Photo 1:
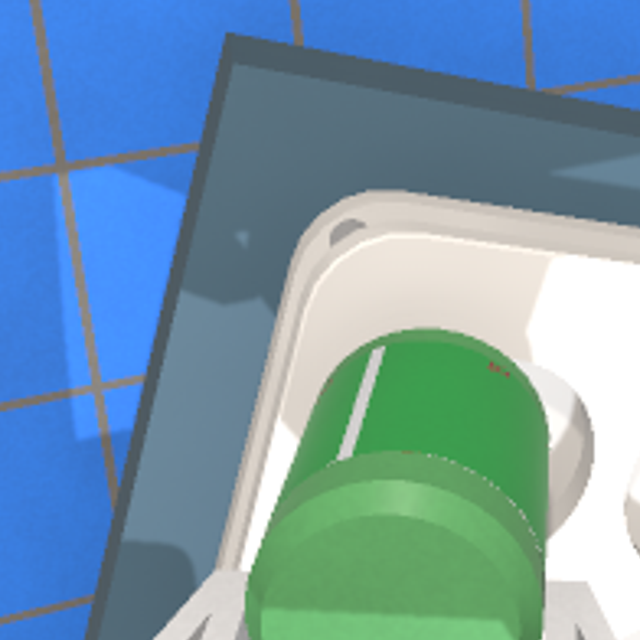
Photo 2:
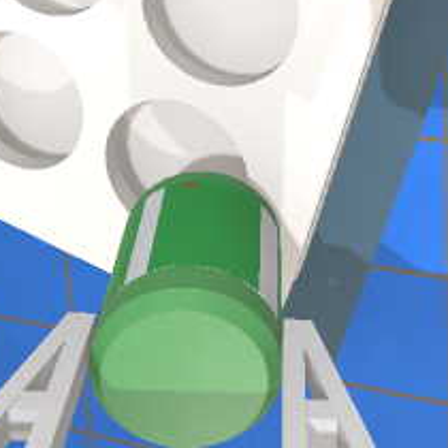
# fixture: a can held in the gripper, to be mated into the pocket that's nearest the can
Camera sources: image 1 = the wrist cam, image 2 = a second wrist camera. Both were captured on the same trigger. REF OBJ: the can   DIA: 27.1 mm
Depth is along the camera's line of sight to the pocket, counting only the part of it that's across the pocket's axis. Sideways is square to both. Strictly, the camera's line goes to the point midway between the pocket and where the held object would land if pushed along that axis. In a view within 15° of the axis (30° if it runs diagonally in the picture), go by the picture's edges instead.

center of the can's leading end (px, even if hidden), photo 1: (431, 429)
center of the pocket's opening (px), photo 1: (483, 467)
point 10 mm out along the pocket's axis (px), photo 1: (506, 517)
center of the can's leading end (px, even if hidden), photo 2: (203, 233)
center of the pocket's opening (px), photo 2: (174, 172)
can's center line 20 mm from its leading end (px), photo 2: (192, 314)
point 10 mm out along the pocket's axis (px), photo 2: (149, 201)
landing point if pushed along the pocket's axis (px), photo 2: (212, 221)
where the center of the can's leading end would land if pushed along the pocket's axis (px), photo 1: (424, 412)
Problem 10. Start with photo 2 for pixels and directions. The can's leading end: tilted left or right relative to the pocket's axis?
left
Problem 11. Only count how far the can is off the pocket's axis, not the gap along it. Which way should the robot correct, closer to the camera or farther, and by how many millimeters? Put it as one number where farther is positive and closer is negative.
-3.2 mm
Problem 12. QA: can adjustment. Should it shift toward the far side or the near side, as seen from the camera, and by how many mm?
Near side, 3.2 mm
